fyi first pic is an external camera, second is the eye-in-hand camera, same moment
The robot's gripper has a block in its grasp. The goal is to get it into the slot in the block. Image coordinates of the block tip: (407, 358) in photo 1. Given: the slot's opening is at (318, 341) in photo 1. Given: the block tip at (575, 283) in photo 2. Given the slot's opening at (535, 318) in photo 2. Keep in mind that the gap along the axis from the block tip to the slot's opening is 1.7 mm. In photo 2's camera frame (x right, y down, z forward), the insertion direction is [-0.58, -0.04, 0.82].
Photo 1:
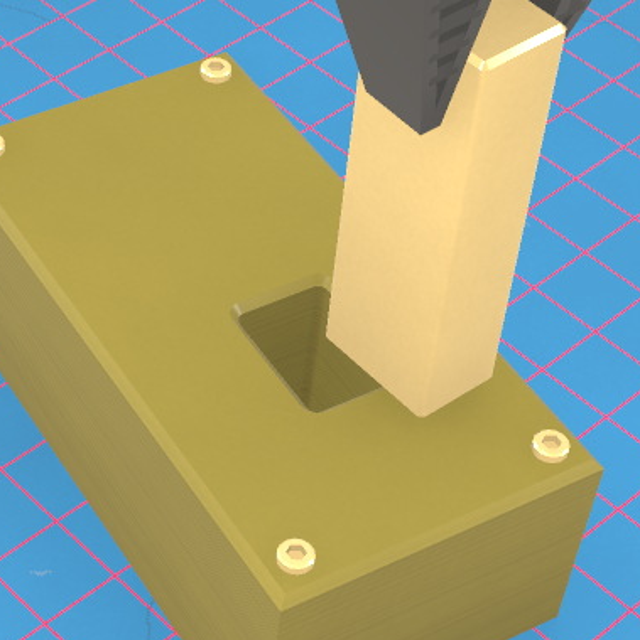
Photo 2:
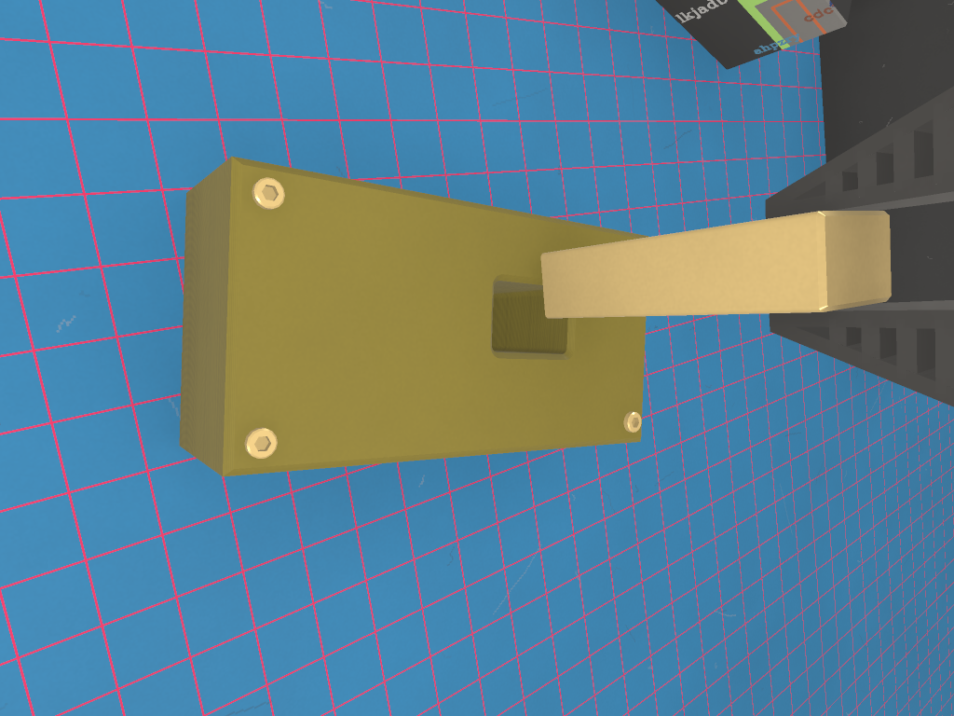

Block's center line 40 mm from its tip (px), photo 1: (444, 139)
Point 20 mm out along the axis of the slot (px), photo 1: (332, 240)
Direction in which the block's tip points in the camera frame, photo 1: [-0.01, 0.68, 0.73]
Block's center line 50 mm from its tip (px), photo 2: (788, 264)
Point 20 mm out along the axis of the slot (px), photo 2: (603, 317)
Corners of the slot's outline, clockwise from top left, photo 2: (497, 279), (573, 287), (570, 354), (495, 352)
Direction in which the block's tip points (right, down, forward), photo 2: [-0.56, -0.04, 0.83]
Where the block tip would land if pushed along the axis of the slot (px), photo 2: (570, 283)
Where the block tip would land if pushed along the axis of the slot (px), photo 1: (406, 366)

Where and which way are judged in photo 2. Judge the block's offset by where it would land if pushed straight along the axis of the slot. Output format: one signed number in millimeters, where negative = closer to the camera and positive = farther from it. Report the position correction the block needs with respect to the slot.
-11

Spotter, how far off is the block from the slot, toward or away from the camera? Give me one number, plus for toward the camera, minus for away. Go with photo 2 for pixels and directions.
-11 mm

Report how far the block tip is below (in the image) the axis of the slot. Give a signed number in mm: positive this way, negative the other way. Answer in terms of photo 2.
-7

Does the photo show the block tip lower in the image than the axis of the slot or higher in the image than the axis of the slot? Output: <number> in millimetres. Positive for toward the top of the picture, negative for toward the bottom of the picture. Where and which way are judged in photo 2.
7

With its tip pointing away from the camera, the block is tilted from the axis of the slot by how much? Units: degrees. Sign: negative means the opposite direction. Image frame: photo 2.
1

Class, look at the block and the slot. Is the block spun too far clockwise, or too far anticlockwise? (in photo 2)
anticlockwise

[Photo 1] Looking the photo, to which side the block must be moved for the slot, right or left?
Left
